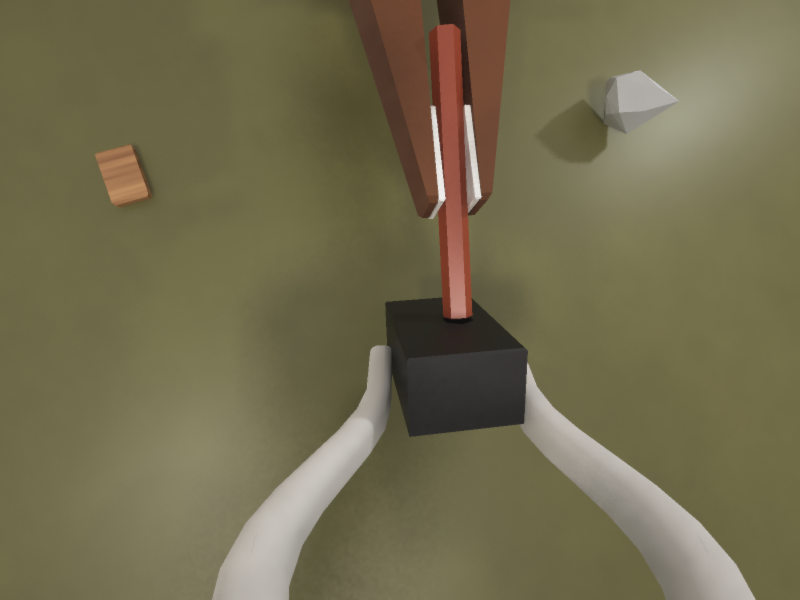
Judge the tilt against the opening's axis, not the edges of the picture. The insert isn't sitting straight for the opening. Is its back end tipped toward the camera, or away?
Away
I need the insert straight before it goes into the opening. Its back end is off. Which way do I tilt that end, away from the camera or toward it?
Toward the camera.
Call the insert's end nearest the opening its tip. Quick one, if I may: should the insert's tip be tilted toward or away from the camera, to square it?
Away
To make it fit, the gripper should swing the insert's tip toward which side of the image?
Left
